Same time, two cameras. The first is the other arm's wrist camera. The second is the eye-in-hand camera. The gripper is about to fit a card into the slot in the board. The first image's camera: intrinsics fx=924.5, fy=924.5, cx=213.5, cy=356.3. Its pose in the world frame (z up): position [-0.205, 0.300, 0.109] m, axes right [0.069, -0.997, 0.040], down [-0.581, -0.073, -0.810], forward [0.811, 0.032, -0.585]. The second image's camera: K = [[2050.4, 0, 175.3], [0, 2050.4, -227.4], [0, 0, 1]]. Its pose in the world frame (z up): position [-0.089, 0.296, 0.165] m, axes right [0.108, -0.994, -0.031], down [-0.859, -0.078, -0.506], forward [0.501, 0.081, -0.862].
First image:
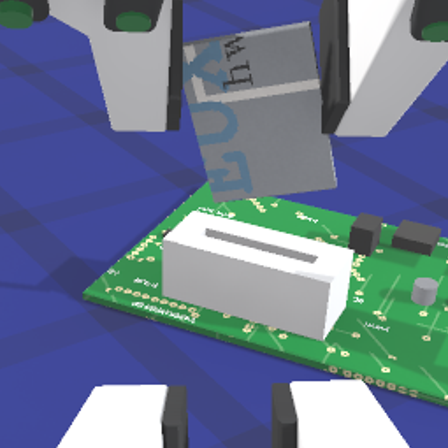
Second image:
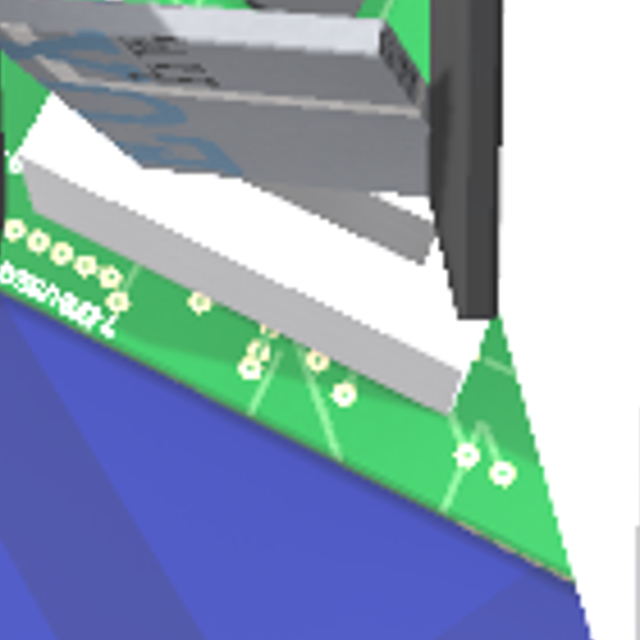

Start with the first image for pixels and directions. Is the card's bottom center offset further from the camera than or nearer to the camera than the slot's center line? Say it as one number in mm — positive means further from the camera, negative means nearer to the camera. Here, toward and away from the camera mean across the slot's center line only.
-4.6

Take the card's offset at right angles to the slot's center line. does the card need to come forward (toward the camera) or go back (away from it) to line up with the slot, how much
back, 4.6 mm

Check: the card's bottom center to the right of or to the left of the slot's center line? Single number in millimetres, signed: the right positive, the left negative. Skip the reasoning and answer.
2.5

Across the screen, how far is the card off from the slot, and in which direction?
2.5 mm to the right

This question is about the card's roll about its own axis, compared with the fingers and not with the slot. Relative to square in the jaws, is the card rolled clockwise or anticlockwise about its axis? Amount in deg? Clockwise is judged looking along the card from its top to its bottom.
clockwise, 11 degrees

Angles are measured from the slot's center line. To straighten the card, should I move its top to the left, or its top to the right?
Top to the right

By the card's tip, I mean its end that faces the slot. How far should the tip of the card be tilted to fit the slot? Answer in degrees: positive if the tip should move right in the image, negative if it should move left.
-15°

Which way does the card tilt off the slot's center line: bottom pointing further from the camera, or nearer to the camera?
further

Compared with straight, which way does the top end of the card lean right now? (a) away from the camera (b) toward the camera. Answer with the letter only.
b

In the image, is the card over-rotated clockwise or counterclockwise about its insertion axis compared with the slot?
counterclockwise
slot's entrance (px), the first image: [258, 244]
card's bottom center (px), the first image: [274, 193]
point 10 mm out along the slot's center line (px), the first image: [261, 200]
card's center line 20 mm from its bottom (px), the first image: [254, 98]
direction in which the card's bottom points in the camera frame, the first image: [0.22, 0.74, 0.63]
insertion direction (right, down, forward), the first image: [-0.04, 0.81, 0.58]
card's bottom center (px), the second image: [309, 171]
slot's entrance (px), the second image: [277, 172]
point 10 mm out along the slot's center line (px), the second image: [279, 125]
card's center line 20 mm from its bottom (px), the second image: [230, 85]
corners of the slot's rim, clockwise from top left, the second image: [139, 82], [442, 225], [423, 266], [117, 121]
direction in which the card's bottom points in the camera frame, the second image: [0.29, 0.43, 0.86]
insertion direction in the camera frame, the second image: [0.03, 0.51, 0.86]
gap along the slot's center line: 14.0 mm
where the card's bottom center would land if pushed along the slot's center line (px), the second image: [304, 235]
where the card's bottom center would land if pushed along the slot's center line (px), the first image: [269, 256]
